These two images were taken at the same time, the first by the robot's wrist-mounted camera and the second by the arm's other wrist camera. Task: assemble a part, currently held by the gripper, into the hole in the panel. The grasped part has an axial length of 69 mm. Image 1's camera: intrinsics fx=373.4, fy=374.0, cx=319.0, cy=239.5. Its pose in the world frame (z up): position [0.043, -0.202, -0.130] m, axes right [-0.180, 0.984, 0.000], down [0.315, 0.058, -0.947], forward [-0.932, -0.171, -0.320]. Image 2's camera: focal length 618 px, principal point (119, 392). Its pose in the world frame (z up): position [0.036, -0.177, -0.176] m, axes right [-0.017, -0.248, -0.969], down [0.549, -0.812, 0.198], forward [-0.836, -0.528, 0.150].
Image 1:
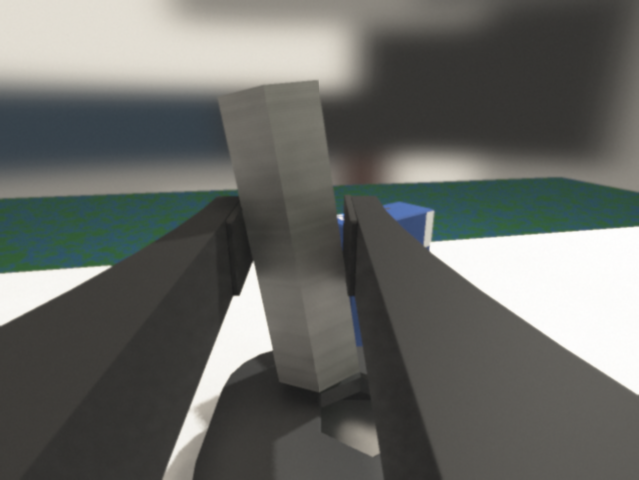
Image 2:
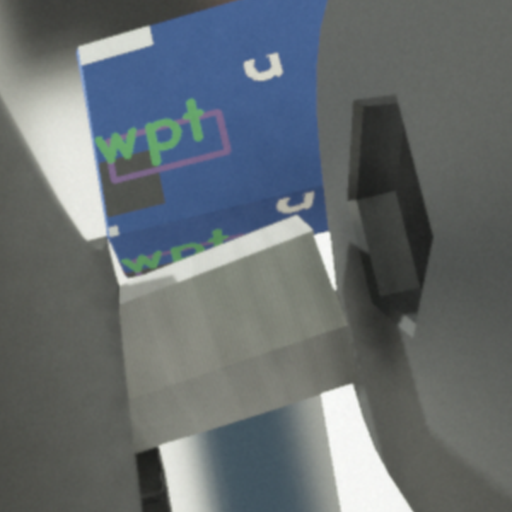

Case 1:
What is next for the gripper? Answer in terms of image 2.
Swing the part's back end 8° toward the top of the picture and 5° to the near side, pivoting on its tip. Shift the part 7.9 mm toward the top of the picture and 14.7 mm to the near side. Then slide it straight in.
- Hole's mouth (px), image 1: (366, 408)
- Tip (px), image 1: (319, 362)
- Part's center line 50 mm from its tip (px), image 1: (286, 176)
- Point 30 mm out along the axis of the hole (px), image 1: (372, 297)
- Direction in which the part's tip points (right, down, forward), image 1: [0.15, 0.95, 0.28]
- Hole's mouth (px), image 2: (382, 215)
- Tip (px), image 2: (326, 297)
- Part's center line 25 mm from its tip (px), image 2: (151, 359)
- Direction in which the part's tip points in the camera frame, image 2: [0.92, -0.32, -0.24]
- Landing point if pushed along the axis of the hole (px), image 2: (358, 290)
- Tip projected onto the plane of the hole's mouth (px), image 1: (319, 375)
